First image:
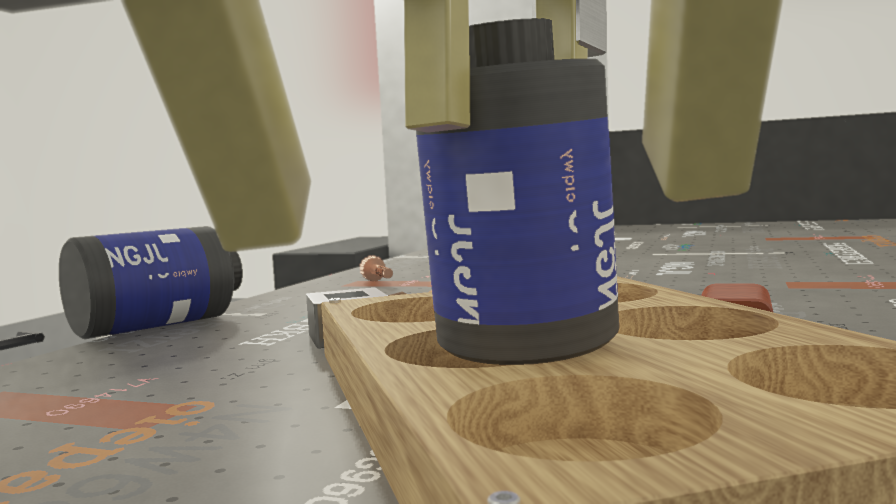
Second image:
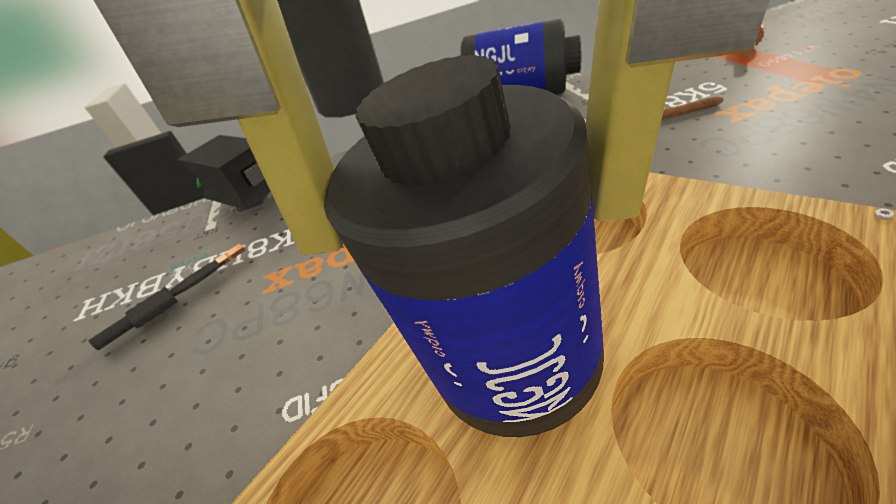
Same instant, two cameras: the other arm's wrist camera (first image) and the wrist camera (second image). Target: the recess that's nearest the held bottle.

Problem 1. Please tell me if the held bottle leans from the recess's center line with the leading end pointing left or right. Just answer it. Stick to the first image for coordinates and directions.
Right

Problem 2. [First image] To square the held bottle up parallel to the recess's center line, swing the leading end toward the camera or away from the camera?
Toward

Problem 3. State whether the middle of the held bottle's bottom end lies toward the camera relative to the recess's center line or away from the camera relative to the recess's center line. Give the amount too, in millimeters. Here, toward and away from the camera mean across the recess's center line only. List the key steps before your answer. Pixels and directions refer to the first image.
The first image: leading end at (527, 336), recess at (478, 344)
The second image: leading end at (515, 354), recess at (494, 327)
Let g be the gap along the axis, d the offset away from the first image's camera, and s the offset to the right in the first image
s ≈ 15.2 mm
In the first image it looks 1.7 mm out along the axis: 0.98 g + 0.22 d - 0.01 s = 1.7
In the second image it looks 4.9 mm across the axis (right is positive): 0.86 d + 0.51 s = 4.9
Solving: g = 2.6 mm, d = -3.3 mm
Answer: 3.3 mm toward

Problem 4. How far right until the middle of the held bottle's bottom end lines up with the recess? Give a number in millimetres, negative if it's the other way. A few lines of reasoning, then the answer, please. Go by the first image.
Leading end at (527, 336), recess at (478, 344)
Gap along the axis ≈ 2.6 mm
Pushed straight in, it lands at (527, 344)
Its miss has a component of 49.3 px right
Scale that way ≈ 3.24 px/mm
Offset = 49.3 / 3.24 = 15.2 mm
Answer: -15.2
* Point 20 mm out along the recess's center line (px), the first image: (475, 280)
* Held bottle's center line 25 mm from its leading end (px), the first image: (520, 256)
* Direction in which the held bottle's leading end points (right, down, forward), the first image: [0.09, 0.98, 0.18]
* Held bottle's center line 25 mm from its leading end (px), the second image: (499, 308)
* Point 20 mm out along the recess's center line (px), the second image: (487, 290)
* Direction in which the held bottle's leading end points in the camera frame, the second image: [0.29, 0.70, 0.65]
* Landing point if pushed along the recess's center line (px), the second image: (516, 359)
